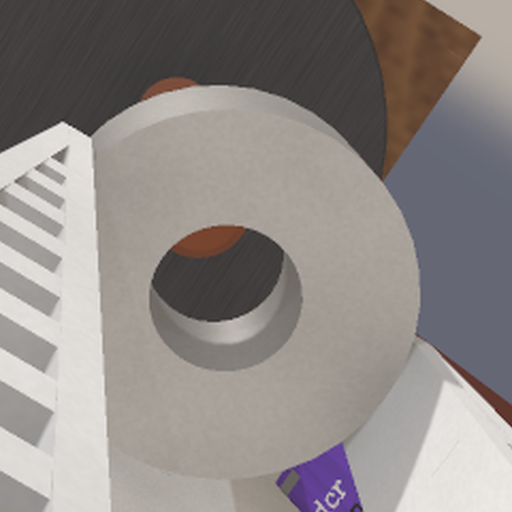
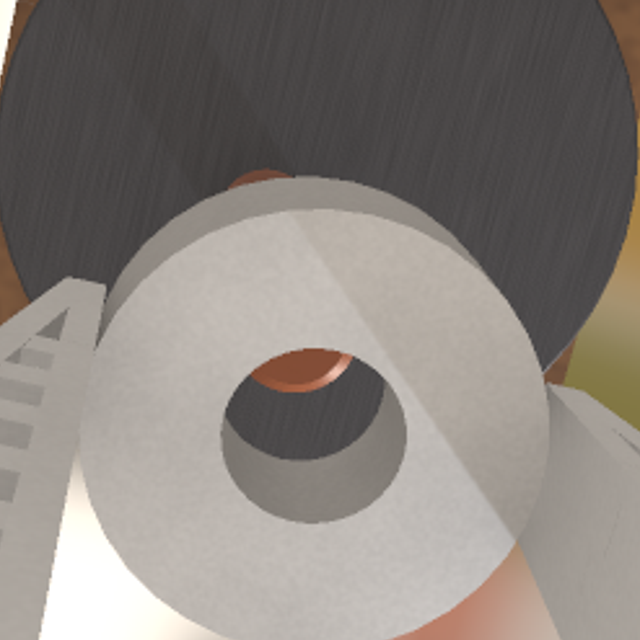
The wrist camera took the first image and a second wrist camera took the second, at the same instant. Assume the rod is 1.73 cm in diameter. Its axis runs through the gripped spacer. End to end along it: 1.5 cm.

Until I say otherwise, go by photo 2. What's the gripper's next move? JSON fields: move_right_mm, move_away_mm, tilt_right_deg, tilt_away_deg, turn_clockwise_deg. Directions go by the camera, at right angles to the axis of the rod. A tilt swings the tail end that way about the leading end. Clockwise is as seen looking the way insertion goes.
{"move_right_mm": 0.8, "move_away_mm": 0.8, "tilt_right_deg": 0, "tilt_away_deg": 0, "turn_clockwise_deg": 0}
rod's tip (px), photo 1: (199, 211)
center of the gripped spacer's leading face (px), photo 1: (214, 256)
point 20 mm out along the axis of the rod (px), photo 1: (211, 260)
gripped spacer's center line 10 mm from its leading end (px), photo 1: (221, 284)
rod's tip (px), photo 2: (296, 337)
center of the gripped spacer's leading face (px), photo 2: (300, 382)
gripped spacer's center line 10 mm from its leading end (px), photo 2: (309, 418)
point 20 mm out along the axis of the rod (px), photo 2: (311, 399)
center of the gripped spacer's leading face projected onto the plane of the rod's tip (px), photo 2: (289, 333)
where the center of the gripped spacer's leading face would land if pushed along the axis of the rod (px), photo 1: (204, 216)

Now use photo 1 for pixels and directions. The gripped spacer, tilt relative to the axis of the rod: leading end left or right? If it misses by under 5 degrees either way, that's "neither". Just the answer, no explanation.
neither

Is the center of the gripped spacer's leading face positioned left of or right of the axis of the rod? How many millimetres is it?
right, 0.5 mm
